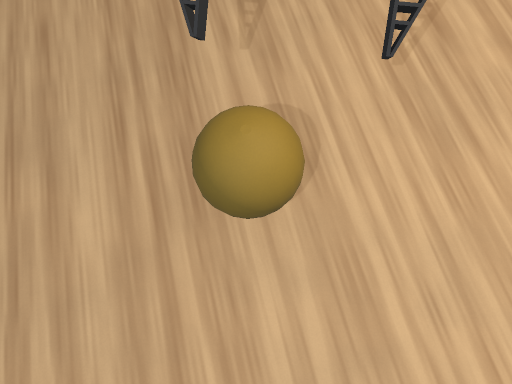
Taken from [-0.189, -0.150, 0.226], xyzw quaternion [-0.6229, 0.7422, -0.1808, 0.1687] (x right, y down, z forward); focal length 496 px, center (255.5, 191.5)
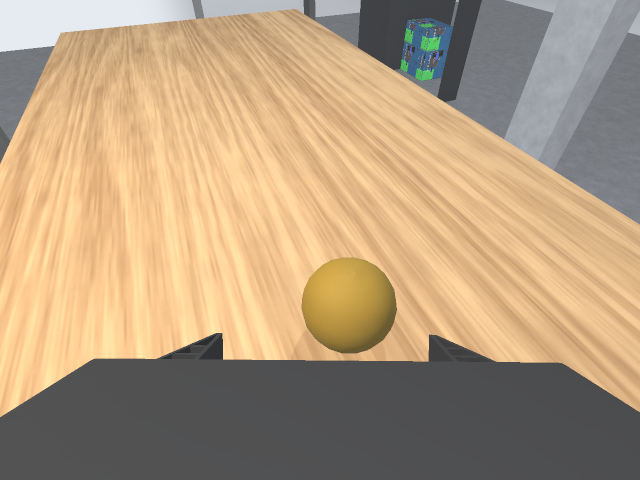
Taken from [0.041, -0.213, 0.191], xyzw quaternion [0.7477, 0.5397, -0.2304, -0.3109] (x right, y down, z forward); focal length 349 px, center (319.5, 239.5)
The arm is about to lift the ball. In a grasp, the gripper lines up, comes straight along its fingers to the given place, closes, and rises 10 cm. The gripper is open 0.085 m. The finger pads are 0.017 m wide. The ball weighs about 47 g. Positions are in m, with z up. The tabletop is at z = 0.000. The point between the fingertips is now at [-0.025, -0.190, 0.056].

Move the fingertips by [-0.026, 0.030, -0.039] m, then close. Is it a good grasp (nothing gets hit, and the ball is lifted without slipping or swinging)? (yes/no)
yes
